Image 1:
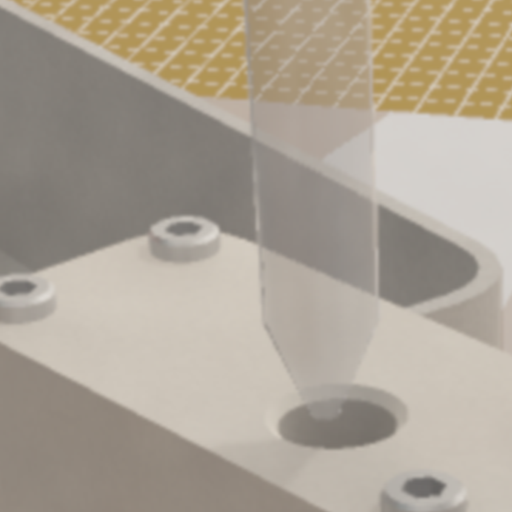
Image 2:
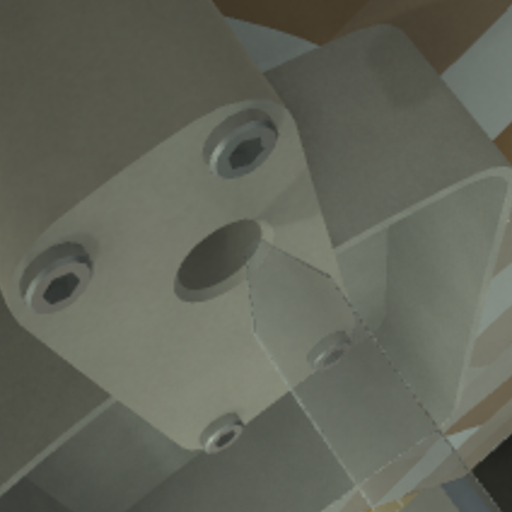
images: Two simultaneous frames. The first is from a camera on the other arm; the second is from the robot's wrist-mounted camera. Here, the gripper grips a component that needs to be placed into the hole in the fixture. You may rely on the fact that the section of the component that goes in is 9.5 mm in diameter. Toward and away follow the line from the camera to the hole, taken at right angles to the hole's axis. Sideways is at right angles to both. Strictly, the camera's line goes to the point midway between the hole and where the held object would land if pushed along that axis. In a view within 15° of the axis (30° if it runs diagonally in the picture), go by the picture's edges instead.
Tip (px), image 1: [324, 413]
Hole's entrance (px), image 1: [337, 415]
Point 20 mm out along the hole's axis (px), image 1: [327, 191]
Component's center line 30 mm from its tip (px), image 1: [309, 58]
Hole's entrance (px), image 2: [224, 261]
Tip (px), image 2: [254, 247]
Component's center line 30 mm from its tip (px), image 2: [411, 476]
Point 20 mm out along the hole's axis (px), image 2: [317, 404]
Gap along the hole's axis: 2.2 mm
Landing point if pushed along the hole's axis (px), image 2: [245, 233]
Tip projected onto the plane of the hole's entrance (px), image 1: [326, 437]
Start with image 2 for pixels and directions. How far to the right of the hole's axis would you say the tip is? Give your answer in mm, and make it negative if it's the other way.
3.4
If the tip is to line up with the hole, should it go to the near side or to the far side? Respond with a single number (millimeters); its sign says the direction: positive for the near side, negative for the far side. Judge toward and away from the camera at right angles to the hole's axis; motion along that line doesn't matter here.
-2.2
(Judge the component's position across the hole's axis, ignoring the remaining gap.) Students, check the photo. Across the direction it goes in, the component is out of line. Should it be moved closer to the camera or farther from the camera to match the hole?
Farther
